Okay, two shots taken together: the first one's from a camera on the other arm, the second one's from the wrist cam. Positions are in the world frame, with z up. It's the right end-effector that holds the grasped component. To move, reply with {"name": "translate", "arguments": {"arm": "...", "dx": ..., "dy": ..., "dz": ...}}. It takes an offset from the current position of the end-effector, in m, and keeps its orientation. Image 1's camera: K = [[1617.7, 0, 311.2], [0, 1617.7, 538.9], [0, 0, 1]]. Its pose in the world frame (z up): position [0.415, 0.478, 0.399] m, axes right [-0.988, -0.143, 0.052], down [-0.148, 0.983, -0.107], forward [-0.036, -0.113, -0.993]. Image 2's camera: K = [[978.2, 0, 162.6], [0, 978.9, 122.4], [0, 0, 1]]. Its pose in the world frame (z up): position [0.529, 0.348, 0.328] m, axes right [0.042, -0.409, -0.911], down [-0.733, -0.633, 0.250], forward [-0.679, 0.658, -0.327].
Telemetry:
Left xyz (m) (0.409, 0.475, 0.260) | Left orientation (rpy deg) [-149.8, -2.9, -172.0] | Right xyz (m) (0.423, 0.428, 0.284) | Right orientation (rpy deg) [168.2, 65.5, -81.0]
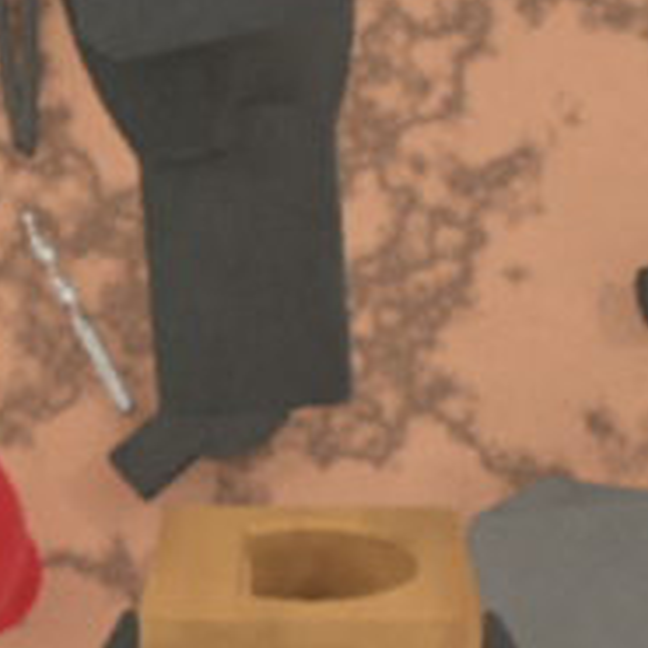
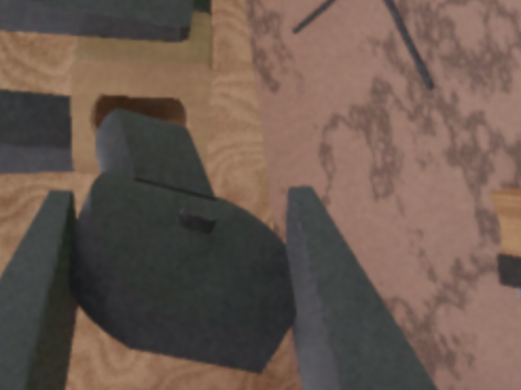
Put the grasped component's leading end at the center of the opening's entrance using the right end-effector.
{"name": "translate", "arguments": {"arm": "right", "dx": -0.006, "dy": 0.010, "dz": -0.004}}
